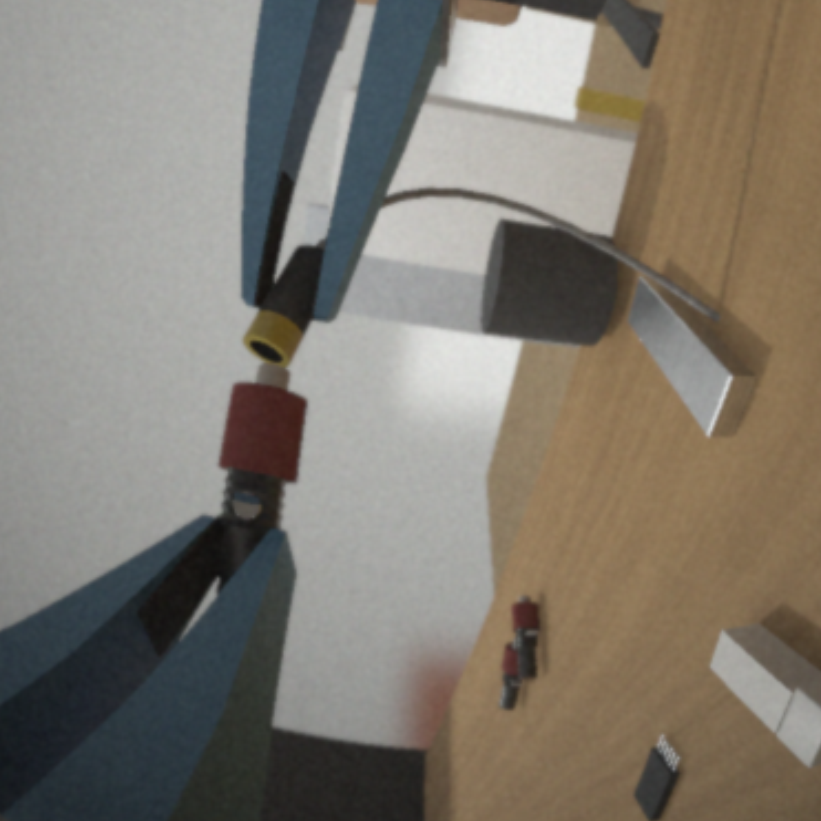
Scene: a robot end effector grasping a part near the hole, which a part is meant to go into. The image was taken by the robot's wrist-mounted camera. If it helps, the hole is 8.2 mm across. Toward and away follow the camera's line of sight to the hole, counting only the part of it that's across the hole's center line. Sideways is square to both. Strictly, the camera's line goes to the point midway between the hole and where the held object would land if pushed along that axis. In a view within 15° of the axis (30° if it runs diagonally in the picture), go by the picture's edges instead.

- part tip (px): (274, 369)
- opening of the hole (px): (266, 351)
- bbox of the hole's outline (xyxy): [249, 340, 283, 362]
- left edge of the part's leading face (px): (258, 364)
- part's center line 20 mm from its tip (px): (259, 460)
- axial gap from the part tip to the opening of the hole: 3 mm
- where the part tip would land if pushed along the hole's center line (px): (280, 358)
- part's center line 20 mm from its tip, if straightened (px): (234, 449)
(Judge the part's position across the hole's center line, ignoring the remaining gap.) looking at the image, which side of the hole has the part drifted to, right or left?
right
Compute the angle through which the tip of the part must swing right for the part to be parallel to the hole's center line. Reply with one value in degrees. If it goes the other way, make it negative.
16
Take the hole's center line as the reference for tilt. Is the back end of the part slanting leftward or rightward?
It slants rightward.
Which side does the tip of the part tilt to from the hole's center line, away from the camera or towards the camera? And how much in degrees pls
5 degrees towards
